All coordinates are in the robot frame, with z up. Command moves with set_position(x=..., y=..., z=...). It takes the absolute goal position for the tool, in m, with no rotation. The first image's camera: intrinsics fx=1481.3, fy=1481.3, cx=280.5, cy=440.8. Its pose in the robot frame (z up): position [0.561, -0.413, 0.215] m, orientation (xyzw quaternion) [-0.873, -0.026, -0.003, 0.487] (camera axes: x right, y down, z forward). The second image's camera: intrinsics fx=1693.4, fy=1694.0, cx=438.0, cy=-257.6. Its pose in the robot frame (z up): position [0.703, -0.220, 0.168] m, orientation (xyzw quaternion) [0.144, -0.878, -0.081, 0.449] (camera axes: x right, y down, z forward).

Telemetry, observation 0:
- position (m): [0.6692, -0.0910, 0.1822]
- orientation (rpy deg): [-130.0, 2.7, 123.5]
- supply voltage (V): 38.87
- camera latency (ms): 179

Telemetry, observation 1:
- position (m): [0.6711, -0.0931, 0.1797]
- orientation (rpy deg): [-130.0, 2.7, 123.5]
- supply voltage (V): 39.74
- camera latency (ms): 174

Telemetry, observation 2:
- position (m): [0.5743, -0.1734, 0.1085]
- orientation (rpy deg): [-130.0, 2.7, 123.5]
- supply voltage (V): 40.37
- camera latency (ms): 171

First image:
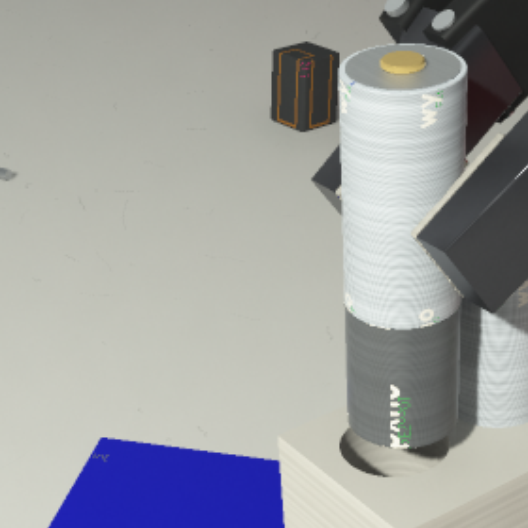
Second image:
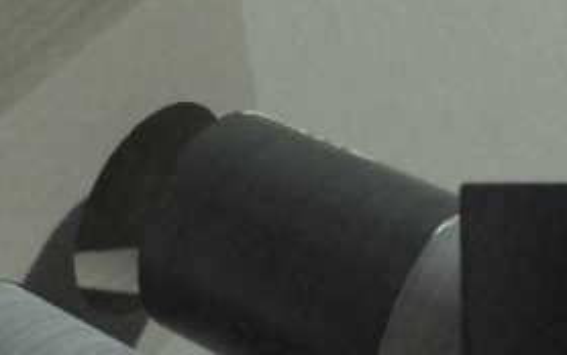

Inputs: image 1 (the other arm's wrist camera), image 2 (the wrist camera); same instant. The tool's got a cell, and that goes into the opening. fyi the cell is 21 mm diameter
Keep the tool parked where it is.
set_position(x=0.5743, y=-0.1734, z=0.1085)
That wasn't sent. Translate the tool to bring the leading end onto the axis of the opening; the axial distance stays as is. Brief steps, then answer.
Now at [0.5743, -0.1734, 0.1085]
Move by [-0.0016, 0.0022, 0.0000]
x: 0.5743 - 0.0016 = 0.5727
y: -0.1734 + 0.0022 = -0.1712
z: 0.1085 + 0.0000 = 0.1085
Answer: set_position(x=0.5727, y=-0.1712, z=0.1085)
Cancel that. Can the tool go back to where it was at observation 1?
set_position(x=0.6711, y=-0.0931, z=0.1797)
